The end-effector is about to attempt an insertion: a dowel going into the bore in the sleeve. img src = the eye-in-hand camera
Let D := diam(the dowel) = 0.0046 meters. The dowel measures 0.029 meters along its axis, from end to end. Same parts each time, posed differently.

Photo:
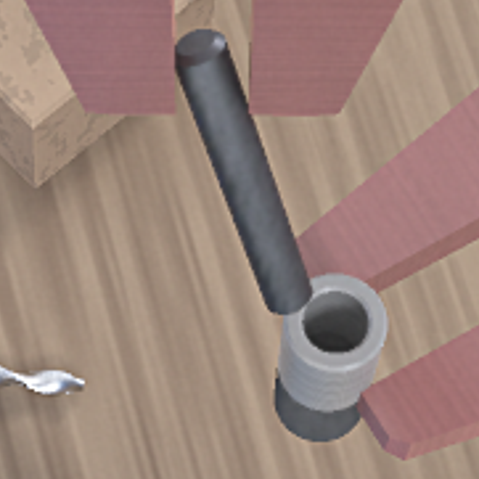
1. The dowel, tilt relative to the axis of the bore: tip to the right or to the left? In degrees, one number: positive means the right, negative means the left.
21.8
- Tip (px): (290, 301)
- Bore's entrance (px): (335, 320)
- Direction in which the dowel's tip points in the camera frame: [0.30, 0.59, 0.75]
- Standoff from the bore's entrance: 5.7 mm

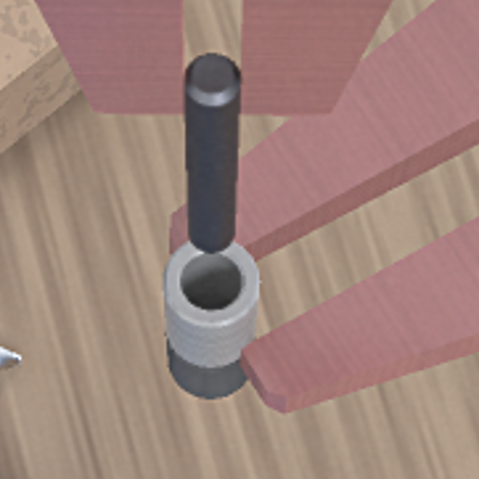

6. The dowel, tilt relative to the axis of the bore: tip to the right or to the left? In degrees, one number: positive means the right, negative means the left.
0.0
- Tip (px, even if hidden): (211, 234)
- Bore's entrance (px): (211, 280)
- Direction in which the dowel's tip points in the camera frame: [-0.01, 0.23, 0.97]
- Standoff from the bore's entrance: 10.8 mm

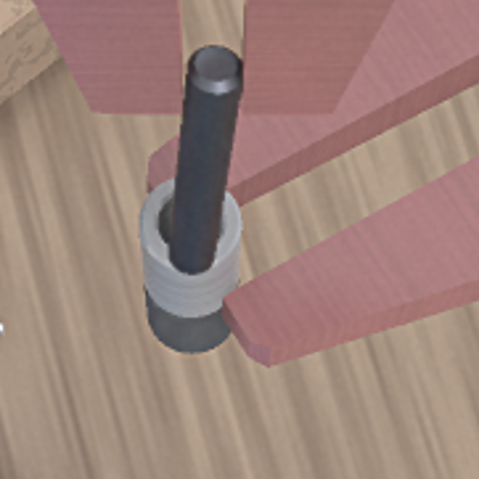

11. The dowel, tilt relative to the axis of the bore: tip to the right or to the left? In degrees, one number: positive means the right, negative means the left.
-4.7
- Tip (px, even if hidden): (191, 257)
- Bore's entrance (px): (189, 221)
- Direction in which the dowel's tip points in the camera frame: [-0.09, 0.34, 0.94]
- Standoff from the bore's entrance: 1.7 mm

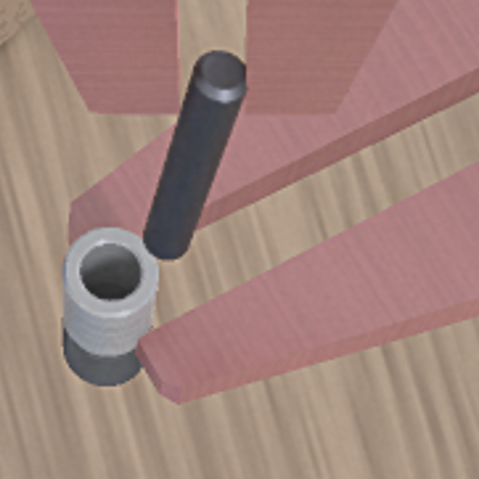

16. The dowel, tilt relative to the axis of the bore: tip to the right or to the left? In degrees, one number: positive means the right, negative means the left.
-5.4
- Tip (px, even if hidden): (165, 242)
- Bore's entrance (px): (110, 270)
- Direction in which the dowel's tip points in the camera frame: [-0.19, 0.27, 0.94]
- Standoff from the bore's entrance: 13.6 mm

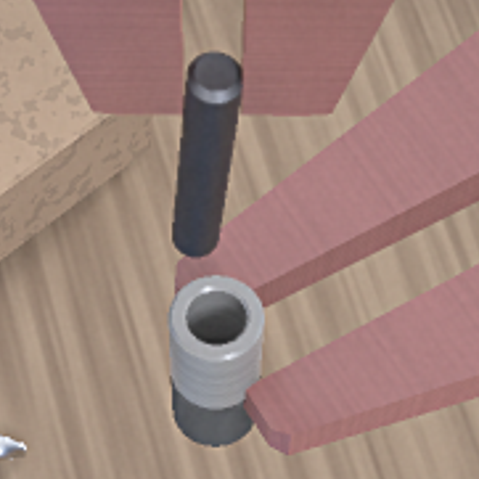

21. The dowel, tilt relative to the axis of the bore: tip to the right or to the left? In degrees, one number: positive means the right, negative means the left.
-3.7
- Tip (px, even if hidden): (195, 238)
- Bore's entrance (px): (216, 316)
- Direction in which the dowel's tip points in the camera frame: [-0.07, 0.25, 0.97]
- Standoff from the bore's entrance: 14.3 mm

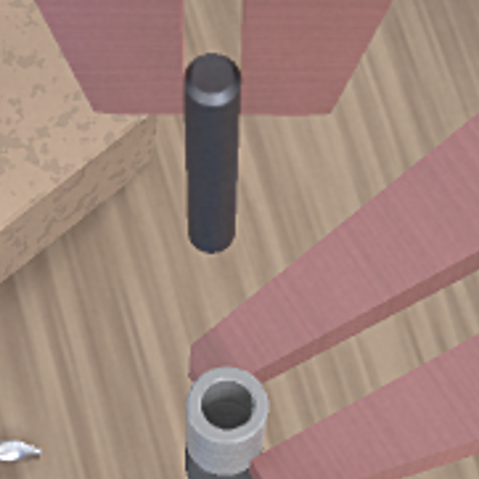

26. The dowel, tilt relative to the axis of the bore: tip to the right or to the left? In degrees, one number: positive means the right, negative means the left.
0.8
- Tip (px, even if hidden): (211, 234)
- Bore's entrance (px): (227, 403)
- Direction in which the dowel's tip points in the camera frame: [-0.01, 0.23, 0.97]
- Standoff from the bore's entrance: 41.6 mm

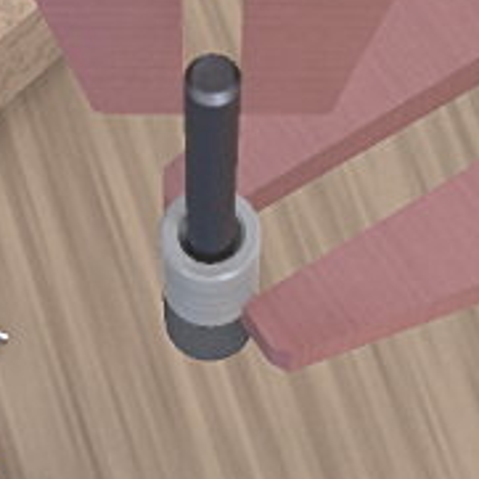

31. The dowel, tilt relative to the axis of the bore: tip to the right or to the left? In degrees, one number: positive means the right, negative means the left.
-0.3
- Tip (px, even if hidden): (210, 233)
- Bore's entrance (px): (210, 232)
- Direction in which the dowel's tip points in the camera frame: [-0.01, 0.22, 0.97]
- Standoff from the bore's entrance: 2.7 mm

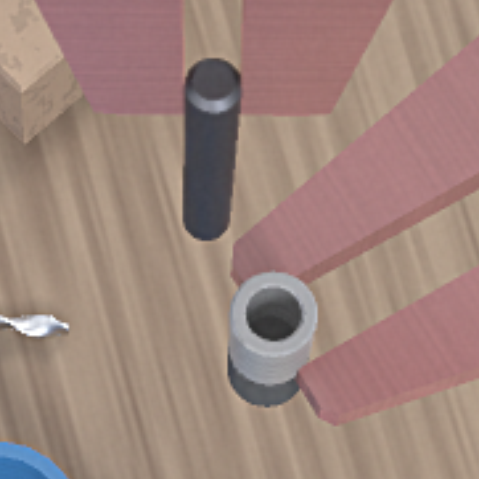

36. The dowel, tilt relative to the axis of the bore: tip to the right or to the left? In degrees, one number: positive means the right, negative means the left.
-1.2
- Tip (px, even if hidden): (206, 220)
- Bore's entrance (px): (273, 313)
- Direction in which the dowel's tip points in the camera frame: [-0.03, 0.16, 0.99]
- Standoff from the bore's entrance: 27.2 mm
